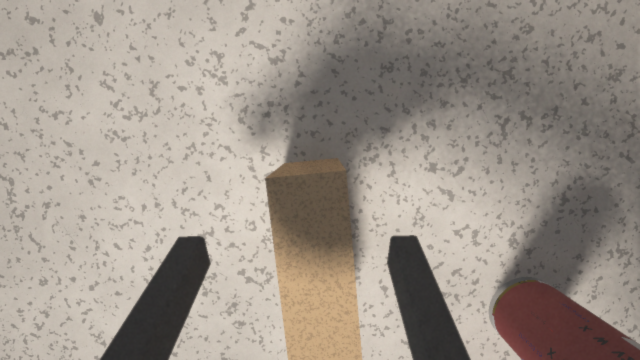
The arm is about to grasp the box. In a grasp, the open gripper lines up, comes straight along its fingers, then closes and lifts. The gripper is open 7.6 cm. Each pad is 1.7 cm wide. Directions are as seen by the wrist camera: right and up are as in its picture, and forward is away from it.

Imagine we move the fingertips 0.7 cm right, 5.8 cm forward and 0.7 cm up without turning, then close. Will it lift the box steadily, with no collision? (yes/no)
yes

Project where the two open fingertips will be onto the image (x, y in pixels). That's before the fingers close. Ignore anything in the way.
(254, 217) and (378, 216)

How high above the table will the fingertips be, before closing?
3.4 cm

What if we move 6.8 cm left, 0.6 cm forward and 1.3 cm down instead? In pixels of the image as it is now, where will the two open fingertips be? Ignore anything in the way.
(59, 276) and (231, 275)

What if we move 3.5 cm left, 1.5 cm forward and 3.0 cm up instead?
(145, 179) and (306, 179)
